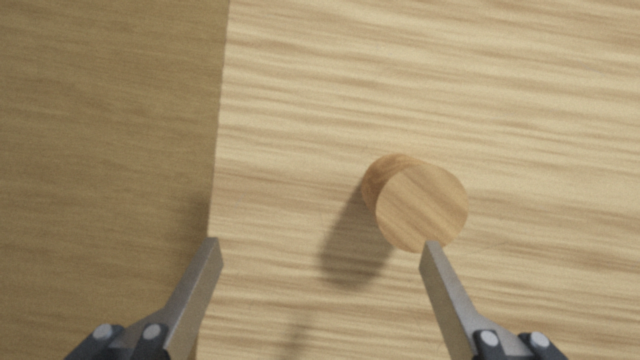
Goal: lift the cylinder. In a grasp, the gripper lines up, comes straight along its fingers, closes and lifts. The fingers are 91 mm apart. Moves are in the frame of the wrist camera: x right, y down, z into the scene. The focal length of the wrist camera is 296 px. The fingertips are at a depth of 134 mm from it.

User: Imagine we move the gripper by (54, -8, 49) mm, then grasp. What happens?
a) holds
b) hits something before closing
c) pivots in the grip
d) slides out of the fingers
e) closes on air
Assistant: a

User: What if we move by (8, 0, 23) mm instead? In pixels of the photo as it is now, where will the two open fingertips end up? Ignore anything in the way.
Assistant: (250, 241) and (421, 244)

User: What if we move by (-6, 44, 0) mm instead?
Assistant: (207, 348) and (407, 352)
